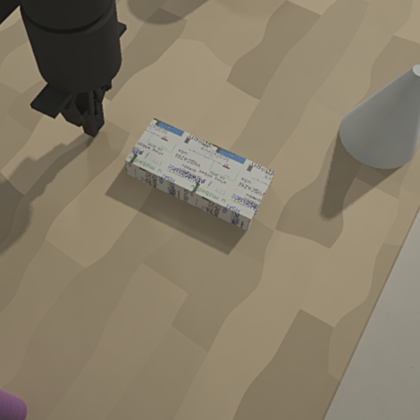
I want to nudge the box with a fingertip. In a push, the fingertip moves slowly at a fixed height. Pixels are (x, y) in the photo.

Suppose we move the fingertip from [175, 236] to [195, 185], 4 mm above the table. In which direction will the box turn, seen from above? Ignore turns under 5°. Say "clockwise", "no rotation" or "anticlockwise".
no rotation
